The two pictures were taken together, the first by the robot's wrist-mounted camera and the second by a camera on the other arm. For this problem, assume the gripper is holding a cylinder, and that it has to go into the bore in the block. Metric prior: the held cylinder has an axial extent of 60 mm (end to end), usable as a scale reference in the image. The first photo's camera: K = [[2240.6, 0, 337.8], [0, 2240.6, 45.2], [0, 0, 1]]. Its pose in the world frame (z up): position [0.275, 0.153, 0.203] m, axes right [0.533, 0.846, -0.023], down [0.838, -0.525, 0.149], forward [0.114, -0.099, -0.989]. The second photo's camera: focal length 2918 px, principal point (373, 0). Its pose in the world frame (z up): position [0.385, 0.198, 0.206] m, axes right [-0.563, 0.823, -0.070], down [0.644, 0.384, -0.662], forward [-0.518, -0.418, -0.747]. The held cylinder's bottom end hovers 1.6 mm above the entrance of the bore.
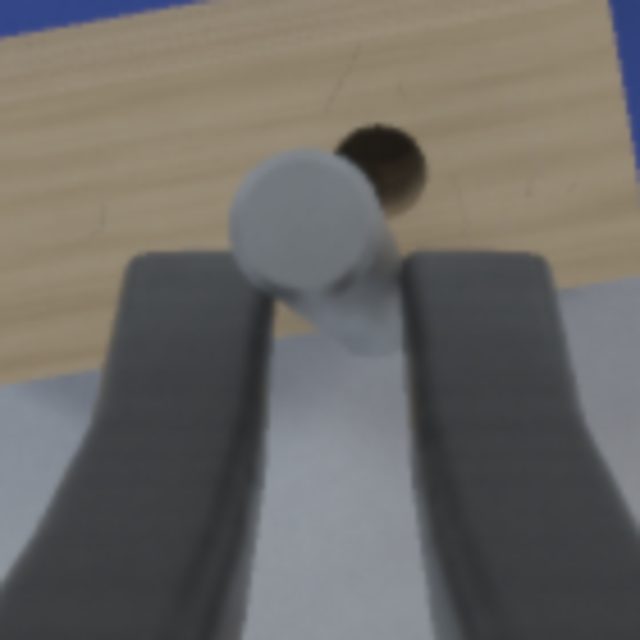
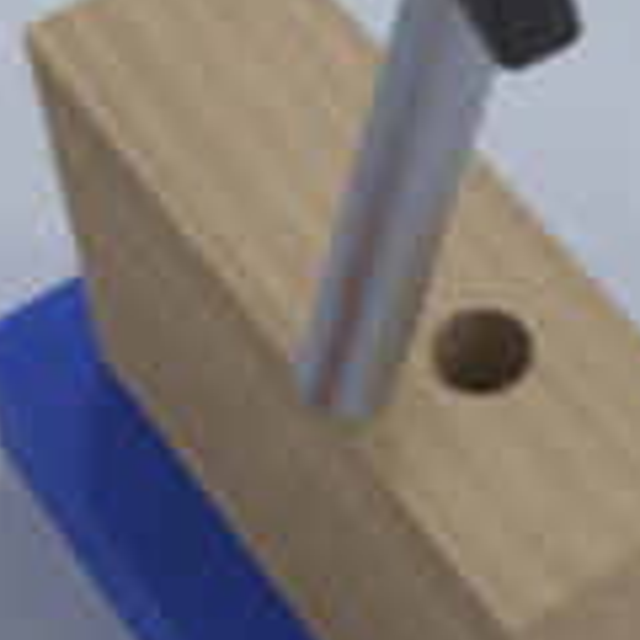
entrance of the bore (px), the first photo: (378, 172)
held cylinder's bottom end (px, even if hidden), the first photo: (373, 310)
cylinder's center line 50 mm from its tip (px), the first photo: (321, 245)
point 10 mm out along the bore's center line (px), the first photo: (377, 205)
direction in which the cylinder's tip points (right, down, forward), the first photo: [0.06, 0.18, 0.98]
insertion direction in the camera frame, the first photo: [0.02, -0.15, 0.99]
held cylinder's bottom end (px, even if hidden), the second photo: (343, 387)
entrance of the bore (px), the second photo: (481, 351)
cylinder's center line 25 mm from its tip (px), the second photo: (434, 82)
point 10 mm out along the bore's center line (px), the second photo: (474, 255)
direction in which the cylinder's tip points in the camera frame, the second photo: [-0.21, 0.76, 0.61]
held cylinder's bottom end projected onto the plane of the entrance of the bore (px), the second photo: (345, 401)
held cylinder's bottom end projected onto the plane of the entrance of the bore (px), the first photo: (373, 304)

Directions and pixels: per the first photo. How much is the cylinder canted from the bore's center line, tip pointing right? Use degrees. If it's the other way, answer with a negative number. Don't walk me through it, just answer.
+2

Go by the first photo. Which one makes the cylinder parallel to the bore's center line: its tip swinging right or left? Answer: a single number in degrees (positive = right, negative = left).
-2

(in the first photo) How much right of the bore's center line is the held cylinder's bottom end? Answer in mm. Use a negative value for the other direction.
0

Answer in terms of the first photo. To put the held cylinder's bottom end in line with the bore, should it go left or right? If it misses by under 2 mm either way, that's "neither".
neither

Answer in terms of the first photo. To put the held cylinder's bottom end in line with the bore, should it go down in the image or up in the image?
up

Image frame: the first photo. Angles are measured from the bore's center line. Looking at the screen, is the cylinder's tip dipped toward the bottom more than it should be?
Yes

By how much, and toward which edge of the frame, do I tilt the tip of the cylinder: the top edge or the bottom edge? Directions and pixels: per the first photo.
19° toward the top edge

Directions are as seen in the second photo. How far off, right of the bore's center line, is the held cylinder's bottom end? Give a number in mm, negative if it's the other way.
-9
